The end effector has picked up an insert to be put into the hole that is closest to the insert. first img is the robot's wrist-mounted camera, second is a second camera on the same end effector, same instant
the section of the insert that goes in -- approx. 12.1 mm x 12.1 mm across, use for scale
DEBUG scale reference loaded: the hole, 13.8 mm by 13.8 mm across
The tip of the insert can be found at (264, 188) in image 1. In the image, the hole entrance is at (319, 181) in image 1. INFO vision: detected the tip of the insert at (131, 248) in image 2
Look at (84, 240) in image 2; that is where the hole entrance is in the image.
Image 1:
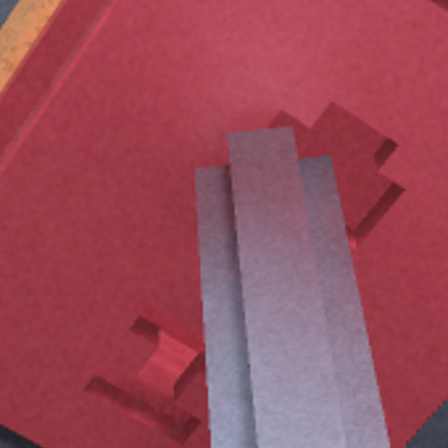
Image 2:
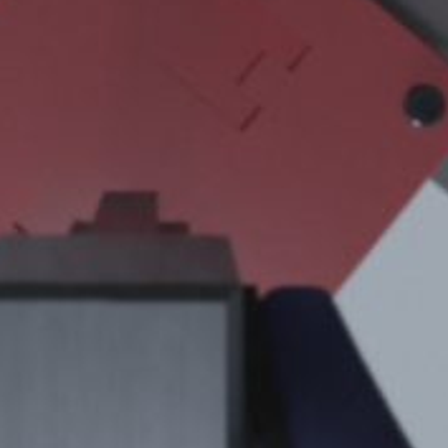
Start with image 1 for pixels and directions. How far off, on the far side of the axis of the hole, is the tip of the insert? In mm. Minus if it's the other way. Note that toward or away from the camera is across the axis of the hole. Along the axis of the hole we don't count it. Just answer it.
-0.5

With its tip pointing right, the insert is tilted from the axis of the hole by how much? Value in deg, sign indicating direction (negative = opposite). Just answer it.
-2

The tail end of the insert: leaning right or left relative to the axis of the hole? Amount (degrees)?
2° right

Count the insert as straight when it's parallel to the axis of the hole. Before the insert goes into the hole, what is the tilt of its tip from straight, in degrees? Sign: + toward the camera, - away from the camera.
+2°

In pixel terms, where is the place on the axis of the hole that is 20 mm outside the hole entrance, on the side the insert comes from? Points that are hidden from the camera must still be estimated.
(330, 288)

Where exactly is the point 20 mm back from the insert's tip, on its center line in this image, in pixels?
(279, 304)

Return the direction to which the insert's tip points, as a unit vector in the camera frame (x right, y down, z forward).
[-0.06, -0.57, 0.82]

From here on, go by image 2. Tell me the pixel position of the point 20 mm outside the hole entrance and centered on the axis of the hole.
(81, 274)

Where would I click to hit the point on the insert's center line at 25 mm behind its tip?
(124, 285)

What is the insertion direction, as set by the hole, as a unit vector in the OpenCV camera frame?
[0.00, 0.05, 1.00]

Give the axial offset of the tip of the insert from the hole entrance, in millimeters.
1.9

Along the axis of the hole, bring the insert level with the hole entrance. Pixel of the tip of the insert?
(131, 245)

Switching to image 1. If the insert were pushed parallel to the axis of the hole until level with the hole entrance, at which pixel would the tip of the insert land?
(264, 179)

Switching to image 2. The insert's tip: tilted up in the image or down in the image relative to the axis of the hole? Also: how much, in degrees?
2° down

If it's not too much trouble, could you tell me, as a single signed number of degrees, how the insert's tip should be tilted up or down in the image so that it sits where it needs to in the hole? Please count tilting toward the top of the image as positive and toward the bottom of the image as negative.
+2°
